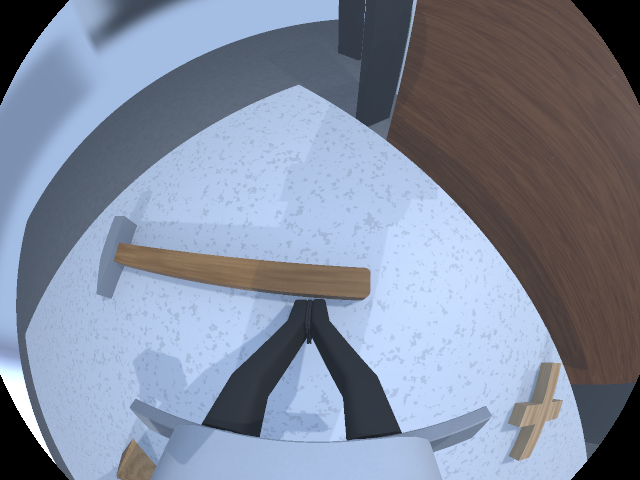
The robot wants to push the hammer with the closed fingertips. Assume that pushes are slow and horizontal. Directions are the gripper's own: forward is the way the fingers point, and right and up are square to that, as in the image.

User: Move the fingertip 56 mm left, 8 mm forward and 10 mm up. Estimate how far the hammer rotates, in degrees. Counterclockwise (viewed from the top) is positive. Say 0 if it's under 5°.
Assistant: 0
